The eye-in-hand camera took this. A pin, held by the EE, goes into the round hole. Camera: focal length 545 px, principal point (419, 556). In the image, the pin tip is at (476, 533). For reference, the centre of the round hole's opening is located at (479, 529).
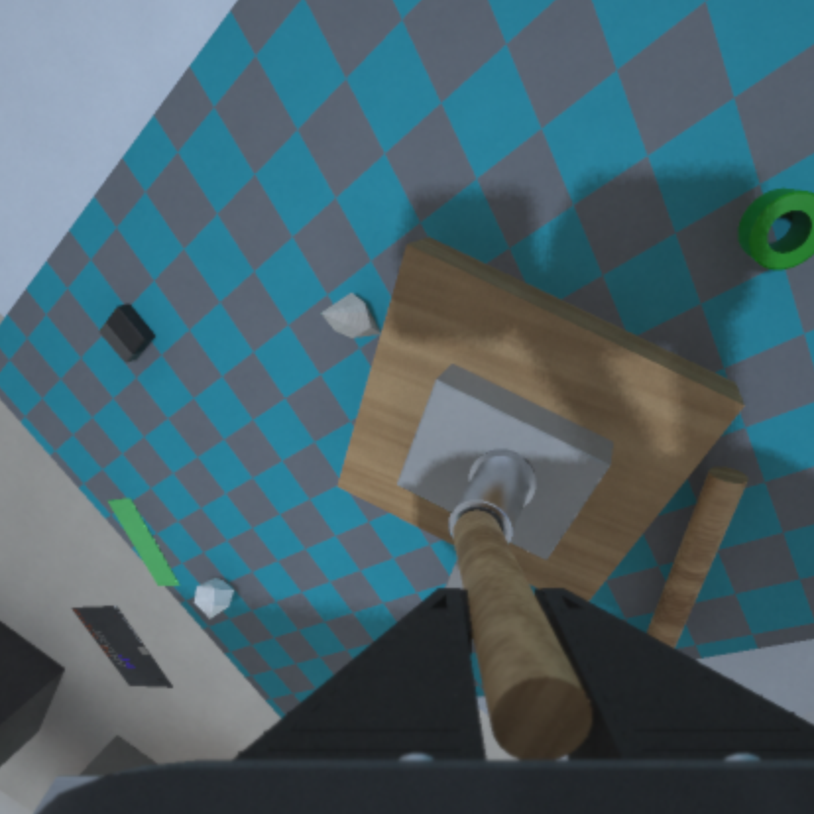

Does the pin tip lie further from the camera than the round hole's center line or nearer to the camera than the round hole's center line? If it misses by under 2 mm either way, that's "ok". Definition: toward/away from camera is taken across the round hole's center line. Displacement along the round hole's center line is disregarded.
nearer
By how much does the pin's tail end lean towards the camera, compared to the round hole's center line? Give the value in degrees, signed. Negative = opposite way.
22
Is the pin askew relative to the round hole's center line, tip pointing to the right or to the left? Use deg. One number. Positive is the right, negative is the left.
-12
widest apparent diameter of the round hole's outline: 47 px
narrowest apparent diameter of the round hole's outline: 39 px
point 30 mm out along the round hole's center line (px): (452, 586)
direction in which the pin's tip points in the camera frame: [0.00, -0.32, 0.95]
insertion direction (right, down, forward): [0.33, -0.55, 0.77]
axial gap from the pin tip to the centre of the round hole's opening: 9 mm
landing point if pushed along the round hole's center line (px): (483, 518)
